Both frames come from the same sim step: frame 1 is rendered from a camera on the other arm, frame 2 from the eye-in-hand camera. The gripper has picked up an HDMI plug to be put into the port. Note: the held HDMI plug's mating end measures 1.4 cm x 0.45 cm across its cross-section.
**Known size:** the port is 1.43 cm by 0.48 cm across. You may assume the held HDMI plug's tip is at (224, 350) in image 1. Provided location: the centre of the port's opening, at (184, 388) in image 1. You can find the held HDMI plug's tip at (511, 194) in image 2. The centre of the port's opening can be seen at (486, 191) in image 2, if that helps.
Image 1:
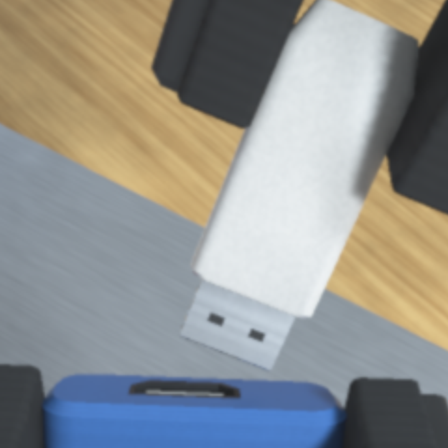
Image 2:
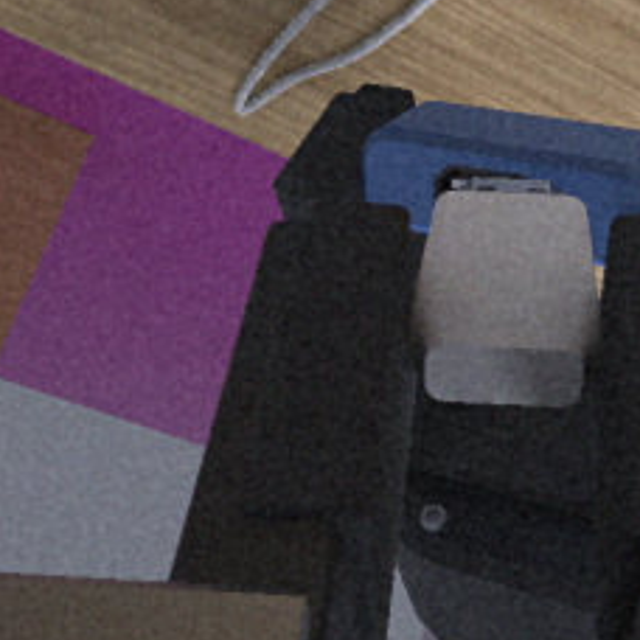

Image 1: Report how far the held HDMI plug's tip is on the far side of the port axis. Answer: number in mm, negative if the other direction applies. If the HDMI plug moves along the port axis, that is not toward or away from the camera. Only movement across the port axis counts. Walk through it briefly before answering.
Image 1: tip at (224, 350), port at (184, 388)
Image 2: tip at (511, 194), port at (486, 191)
Let g be the gap along the axis, d the offset away from image 1's camera, and s the offset to the right in image 1
s ≈ 5.5 mm
In image 1 it looks 5.8 mm out along the axis: 0.94 g + 0.34 d - 0.01 s = 5.8
In image 2 it looks -2.1 mm out along the axis: 0.49 g - 0.64 d - 0.59 s = -2.1
Solving: g = 5.4 mm, d = 2.3 mm
Answer: 2.3
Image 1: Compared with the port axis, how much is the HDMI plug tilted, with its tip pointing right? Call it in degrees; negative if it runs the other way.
-20
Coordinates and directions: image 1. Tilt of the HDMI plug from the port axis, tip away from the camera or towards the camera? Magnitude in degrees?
towards, 1°
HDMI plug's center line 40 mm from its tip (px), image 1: (344, 72)
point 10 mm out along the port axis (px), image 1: (187, 321)
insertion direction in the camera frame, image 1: [-0.03, 0.95, 0.32]
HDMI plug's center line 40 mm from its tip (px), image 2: (504, 341)
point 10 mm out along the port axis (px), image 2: (457, 217)
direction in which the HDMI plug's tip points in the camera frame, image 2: [0.05, -0.35, 0.93]
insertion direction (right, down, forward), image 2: [0.39, -0.33, 0.86]
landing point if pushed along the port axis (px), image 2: (525, 181)
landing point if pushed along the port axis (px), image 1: (222, 384)
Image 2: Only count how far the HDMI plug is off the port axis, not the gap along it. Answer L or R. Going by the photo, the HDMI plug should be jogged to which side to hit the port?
L
